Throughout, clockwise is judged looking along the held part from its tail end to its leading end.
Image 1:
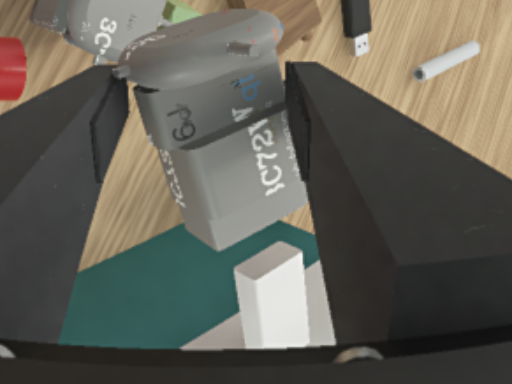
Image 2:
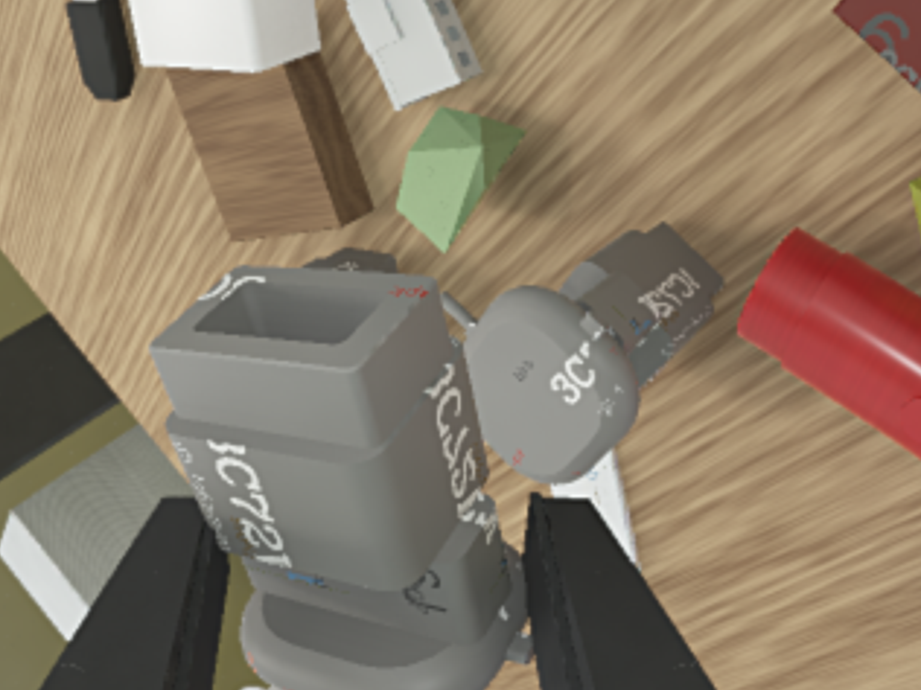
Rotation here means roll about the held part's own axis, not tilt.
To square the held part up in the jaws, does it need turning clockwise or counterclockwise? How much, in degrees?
Clockwise, 30 degrees
